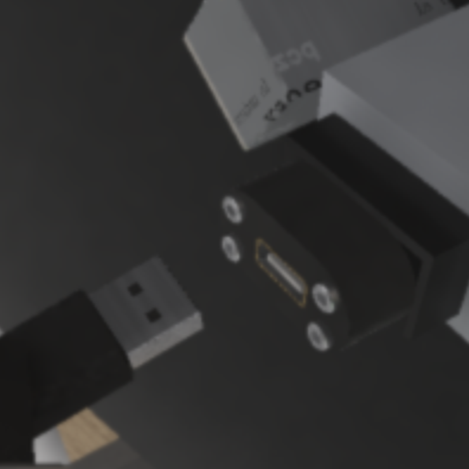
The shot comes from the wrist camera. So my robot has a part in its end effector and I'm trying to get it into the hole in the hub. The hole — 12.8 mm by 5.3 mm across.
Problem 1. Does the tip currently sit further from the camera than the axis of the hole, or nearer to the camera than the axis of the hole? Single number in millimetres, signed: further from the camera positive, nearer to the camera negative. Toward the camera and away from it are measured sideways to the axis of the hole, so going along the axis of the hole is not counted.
-22
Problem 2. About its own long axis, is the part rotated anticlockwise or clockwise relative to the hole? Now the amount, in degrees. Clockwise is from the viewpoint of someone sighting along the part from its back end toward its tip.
clockwise, 5°
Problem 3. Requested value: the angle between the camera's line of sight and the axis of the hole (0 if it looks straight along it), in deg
63°
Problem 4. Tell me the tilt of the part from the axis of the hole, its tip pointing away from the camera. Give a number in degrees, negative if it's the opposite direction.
-11
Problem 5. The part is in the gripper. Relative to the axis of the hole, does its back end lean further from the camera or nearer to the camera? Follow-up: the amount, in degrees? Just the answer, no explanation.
further, 11°
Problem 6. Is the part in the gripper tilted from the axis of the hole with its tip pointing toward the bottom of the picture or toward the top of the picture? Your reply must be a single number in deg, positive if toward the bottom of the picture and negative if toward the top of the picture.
-4
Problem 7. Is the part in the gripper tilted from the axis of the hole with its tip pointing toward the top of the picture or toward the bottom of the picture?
up
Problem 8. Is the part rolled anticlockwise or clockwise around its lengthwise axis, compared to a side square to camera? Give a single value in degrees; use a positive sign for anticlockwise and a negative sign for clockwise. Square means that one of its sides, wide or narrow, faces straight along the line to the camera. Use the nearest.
31
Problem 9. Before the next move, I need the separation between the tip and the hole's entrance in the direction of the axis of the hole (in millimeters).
26 mm
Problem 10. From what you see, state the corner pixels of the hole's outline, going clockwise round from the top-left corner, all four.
[259, 239], [305, 284], [302, 305], [257, 260]
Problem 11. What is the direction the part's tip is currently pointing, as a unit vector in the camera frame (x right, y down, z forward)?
[0.86, -0.51, 0.01]
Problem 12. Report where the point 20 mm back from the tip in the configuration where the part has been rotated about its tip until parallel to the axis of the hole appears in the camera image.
[58, 350]
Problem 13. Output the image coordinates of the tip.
[181, 290]
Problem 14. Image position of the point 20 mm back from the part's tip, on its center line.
[60, 361]
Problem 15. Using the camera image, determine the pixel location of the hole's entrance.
[280, 272]
